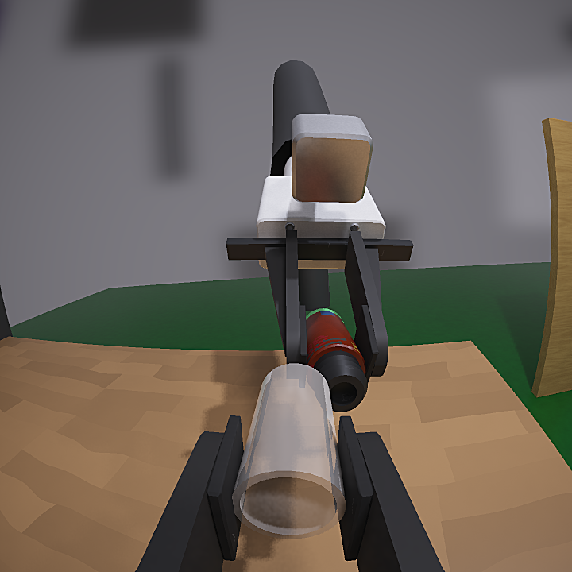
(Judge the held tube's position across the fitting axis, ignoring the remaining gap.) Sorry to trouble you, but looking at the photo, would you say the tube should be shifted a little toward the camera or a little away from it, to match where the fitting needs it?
away

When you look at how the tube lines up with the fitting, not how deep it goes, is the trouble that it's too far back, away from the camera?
No

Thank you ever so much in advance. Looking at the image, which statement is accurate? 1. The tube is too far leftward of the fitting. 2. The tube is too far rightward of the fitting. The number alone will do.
1

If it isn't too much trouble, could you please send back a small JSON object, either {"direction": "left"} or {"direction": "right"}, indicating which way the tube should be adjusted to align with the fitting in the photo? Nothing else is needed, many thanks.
{"direction": "right"}

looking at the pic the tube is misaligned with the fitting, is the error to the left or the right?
to the left

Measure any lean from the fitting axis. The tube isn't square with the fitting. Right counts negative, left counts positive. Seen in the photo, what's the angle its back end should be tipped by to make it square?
-2.2°

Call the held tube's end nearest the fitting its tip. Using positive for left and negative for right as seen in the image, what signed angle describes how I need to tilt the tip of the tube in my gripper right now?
2.2°

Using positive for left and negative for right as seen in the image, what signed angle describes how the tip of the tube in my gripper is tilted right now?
-2.2°
